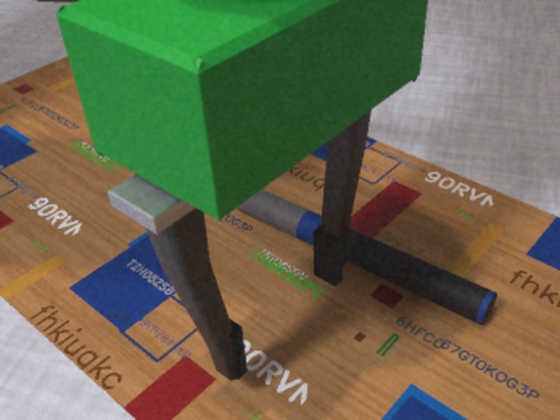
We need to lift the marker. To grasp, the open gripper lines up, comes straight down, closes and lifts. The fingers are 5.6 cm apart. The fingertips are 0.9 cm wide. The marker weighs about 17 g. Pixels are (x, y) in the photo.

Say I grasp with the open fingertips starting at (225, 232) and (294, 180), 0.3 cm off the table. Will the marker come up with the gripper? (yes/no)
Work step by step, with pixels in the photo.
Way in: clear.
The fingers overlap it by 1.3 cm from their tips.
Width at the pads: 1.6 cm
Once gripped, the pads press on it head-on.
Weight: about 17 g
Center of mass: (354, 247), 6.3 cm horizontally from the middle of where it's gripped
The pads can hold that.
Answer: yes
